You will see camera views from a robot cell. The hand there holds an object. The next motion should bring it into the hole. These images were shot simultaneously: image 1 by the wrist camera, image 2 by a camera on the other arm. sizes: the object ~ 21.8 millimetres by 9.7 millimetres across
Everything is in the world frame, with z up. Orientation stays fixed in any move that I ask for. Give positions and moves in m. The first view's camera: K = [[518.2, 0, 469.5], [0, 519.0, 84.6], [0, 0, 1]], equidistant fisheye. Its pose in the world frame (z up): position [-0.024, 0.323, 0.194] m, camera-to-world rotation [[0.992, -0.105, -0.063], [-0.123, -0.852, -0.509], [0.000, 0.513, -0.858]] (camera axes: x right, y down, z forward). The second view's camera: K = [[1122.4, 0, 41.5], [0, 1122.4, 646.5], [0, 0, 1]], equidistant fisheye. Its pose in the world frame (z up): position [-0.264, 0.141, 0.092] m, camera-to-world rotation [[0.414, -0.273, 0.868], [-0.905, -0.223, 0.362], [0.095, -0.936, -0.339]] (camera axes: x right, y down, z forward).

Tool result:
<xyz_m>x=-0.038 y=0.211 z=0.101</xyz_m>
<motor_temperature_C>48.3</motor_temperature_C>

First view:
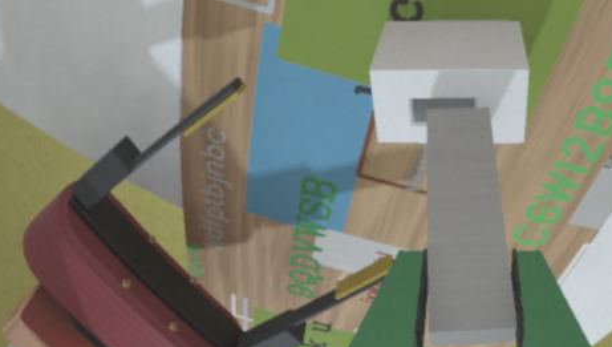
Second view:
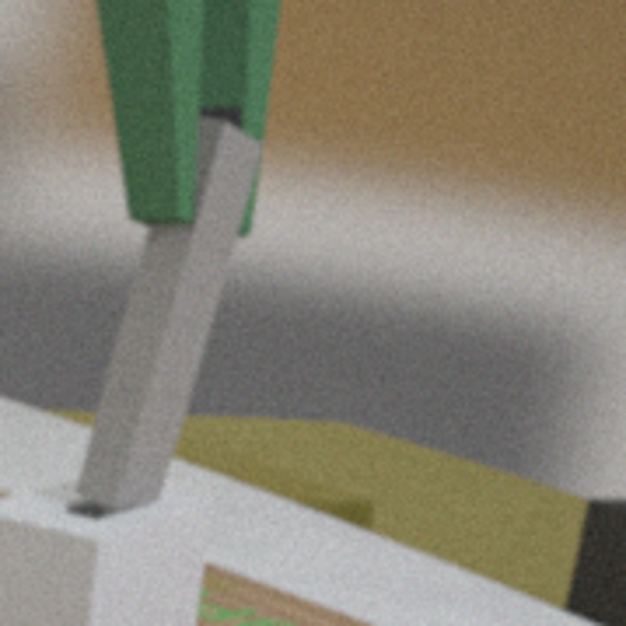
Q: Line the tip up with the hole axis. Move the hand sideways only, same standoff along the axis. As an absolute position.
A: x=-0.043 y=0.213 z=0.101
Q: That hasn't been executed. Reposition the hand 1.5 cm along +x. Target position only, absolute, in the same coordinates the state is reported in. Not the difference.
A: x=-0.023 y=0.211 z=0.101
